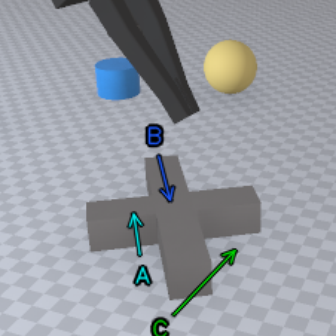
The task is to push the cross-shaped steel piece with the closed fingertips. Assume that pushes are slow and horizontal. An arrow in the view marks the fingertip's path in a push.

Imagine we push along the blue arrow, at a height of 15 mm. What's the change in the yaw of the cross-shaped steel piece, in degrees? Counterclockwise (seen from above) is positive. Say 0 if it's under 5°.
0
